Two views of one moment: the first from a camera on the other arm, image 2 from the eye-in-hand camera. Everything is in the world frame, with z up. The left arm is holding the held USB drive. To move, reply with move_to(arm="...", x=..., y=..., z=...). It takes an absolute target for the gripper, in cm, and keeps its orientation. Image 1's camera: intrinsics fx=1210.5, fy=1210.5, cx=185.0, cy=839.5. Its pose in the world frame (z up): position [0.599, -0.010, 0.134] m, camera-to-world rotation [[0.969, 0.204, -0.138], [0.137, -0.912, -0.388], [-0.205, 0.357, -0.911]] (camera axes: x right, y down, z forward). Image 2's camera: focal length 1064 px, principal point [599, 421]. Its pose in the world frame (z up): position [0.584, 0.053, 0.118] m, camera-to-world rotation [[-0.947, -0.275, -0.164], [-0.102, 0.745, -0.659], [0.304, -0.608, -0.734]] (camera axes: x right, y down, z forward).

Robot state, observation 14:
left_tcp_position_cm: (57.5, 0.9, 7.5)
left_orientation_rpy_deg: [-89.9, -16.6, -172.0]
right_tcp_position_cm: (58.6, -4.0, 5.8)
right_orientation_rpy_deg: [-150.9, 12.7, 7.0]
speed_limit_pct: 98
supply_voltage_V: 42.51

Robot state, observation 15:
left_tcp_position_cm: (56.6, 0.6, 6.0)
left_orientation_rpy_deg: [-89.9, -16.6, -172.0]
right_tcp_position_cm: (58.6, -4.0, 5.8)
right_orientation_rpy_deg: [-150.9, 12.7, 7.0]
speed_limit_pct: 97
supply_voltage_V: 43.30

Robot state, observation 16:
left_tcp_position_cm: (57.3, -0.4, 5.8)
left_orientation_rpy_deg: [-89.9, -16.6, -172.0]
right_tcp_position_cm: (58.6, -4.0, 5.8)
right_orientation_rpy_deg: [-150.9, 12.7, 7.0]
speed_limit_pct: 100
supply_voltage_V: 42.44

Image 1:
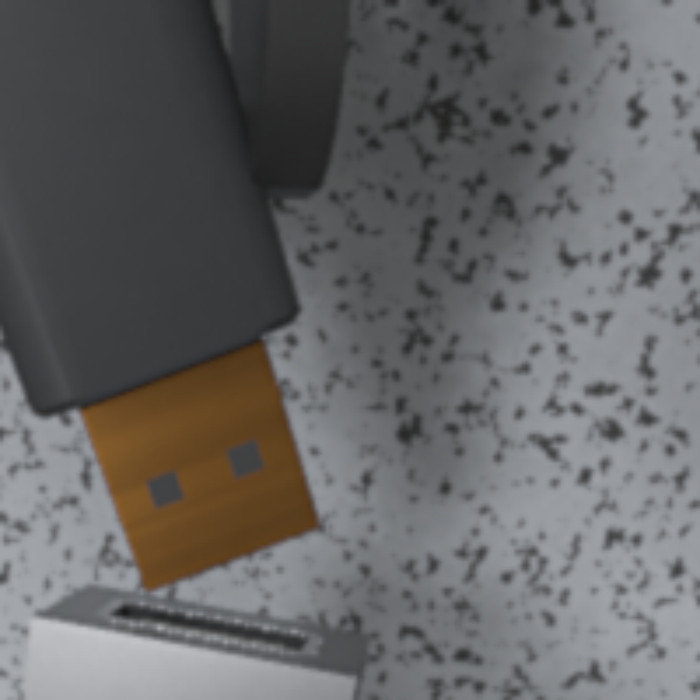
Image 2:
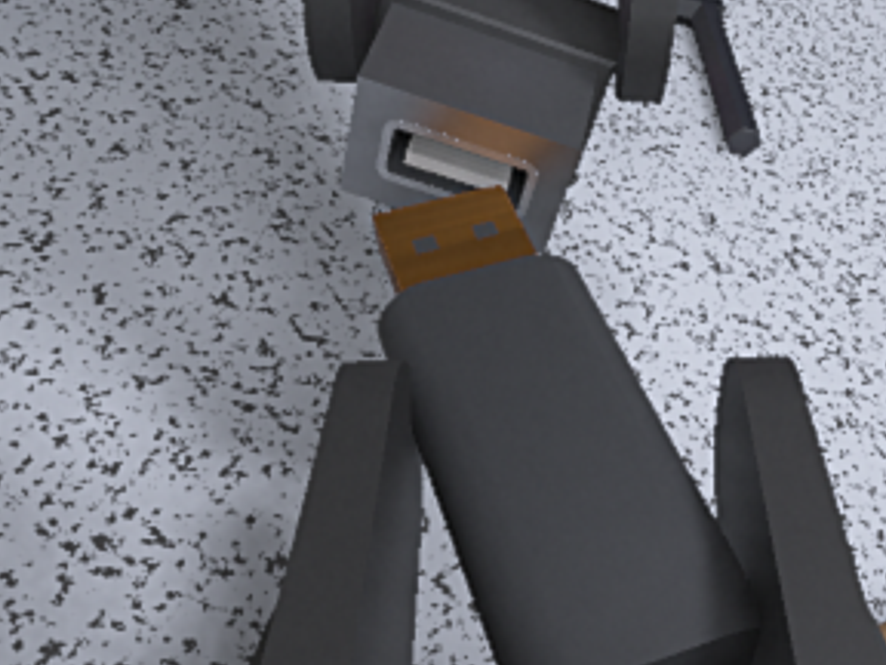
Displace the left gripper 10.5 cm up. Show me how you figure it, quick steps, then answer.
Now at (57.3, -0.4, 5.8)
Move by (0.0, 0.0, 10.5)
x: 57.3 + 0.0 = 57.3
y: -0.4 + 0.0 = -0.4
z: 5.8 + 10.5 = 16.3
Answer: move_to(arm="left", x=57.3, y=-0.4, z=16.3)
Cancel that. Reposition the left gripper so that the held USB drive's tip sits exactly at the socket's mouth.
move_to(arm="left", x=57.3, y=-0.8, z=6.0)
